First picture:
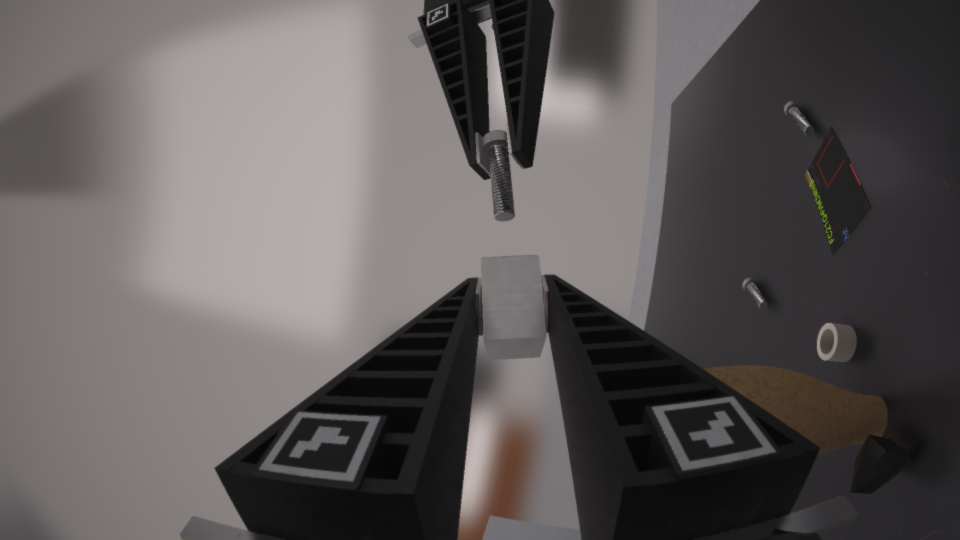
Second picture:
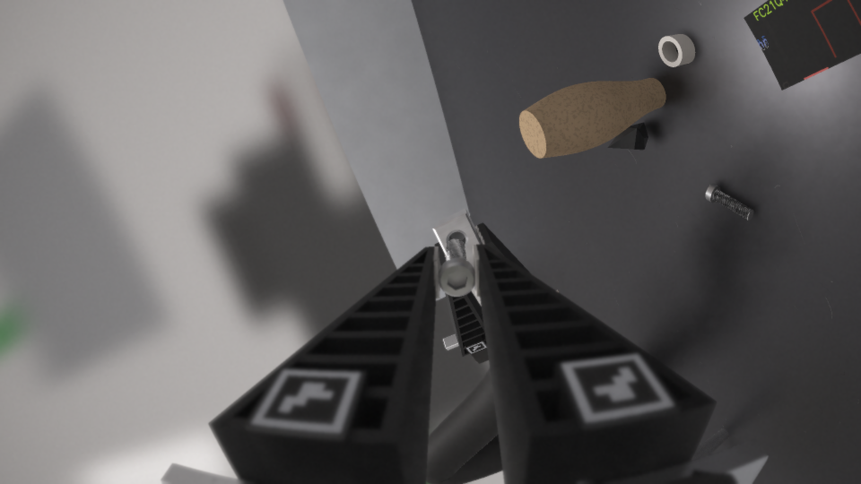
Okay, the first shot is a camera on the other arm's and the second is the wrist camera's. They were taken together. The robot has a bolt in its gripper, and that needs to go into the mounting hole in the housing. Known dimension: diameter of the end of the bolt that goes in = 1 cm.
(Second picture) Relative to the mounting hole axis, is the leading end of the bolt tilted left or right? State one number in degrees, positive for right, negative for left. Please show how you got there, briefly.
Leading end at (455,247)
30 mm back along its center line: (456,267)
If it were straight, that would be at (454,259)
The difference has a component of 2.4 px right
At about 2.24 px/mm, that's 2.4 / 2.24 = 1.1 mm
Its tail end leans asin(1.1 / 30) = 2° that way, so its leading end points left
Answer: -2
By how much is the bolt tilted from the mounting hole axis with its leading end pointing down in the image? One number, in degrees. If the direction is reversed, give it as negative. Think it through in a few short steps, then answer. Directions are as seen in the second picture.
Leading end at (455,247)
30 mm back along its center line: (456,267)
If it were straight, that would be at (454,259)
The difference has a component of 8.2 px down in the image
At about 2.18 px/mm, that's 8.2 / 2.18 = 3.8 mm
Its tail end leans asin(3.8 / 30) = 7° that way, so its leading end points up in the image
Answer: -7
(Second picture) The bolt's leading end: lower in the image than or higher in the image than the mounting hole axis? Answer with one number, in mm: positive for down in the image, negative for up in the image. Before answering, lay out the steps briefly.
Leading end at (455,247), mounting hole at (457,240)
Gap along the axis ≈ 29.8 mm
Pushed straight in, it lands at (456,238)
Its miss has a component of 2.6 px up in the image
Scale that way ≈ 1.64 px/mm
Offset = 2.6 / 1.64 = 1.6 mm
Answer: -1.6
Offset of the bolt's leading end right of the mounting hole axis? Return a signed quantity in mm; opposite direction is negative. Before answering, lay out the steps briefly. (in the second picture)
Leading end at (455,247), mounting hole at (457,240)
Gap along the axis ≈ 29.8 mm
Pushed straight in, it lands at (456,238)
Its miss has a component of 0.6 px left
Scale that way ≈ 1.66 px/mm
Offset = 0.6 / 1.66 = 0.4 mm
Answer: -0.4
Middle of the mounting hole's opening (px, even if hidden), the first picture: (507,274)
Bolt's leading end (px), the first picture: (504,217)
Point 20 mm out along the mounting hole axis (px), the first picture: (504,234)
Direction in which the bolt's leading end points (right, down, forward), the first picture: [0.06, 0.95, -0.30]
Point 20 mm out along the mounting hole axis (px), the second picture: (456,246)
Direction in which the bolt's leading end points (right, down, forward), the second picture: [0.03, -0.30, 0.95]
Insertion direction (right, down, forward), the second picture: [0.06, -0.18, 0.98]
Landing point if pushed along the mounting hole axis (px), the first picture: (508,276)
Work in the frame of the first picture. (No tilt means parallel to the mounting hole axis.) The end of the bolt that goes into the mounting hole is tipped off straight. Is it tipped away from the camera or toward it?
away
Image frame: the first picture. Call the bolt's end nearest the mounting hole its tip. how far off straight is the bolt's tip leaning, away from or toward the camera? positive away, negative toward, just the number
+7°
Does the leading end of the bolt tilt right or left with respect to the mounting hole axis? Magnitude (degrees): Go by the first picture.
Right, 1°
